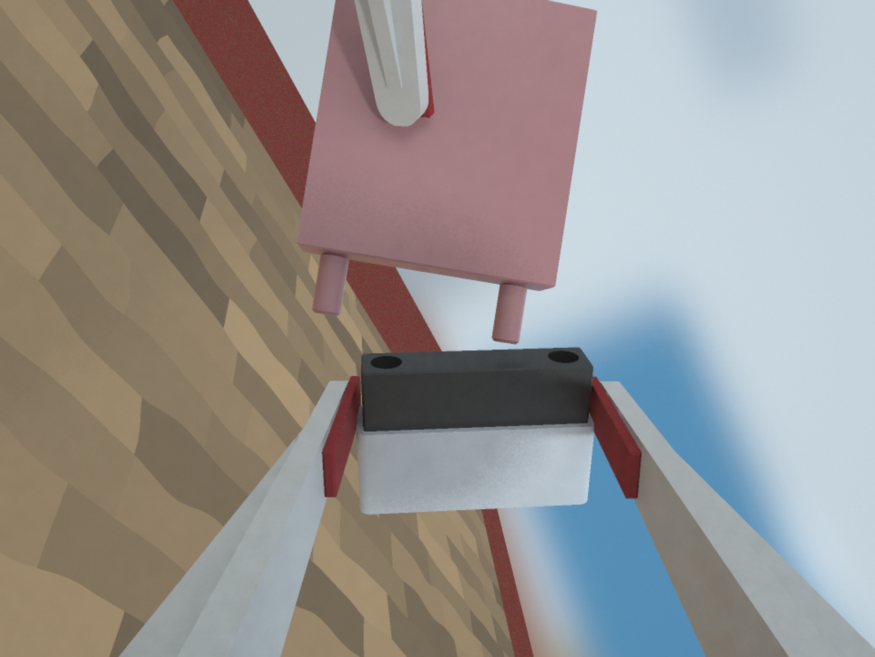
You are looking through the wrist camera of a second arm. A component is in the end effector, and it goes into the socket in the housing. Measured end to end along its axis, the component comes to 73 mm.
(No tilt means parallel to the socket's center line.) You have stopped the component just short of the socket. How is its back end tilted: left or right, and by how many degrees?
Right, 8°

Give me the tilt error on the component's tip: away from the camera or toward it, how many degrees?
Toward the camera, 23°

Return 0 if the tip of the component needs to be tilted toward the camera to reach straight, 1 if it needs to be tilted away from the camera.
1

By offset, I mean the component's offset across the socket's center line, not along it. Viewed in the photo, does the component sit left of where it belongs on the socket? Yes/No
Yes
